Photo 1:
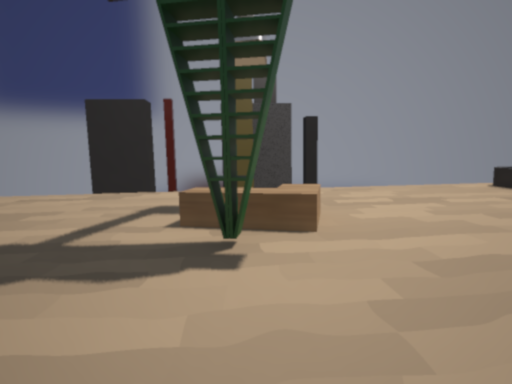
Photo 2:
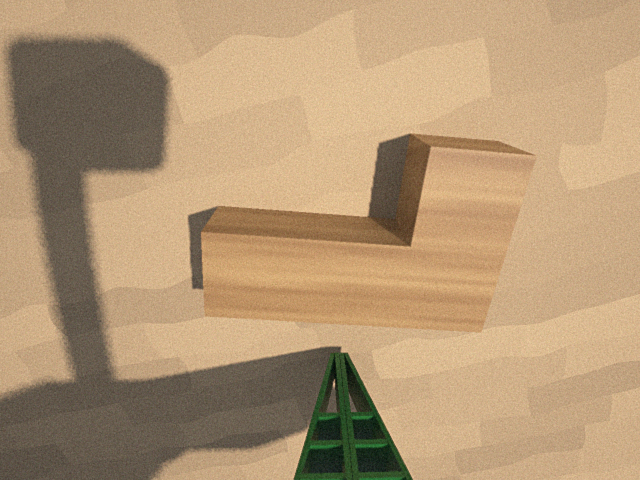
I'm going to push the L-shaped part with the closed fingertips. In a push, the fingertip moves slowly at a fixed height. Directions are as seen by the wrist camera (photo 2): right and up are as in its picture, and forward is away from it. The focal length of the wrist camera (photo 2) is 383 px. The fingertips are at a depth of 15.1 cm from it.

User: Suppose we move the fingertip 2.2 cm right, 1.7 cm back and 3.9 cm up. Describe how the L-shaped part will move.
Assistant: It slides, and turns counterclockwise by about 15° (seen from above).

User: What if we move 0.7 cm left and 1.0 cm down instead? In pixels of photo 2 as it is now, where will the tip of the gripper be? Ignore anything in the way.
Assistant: (322, 392)
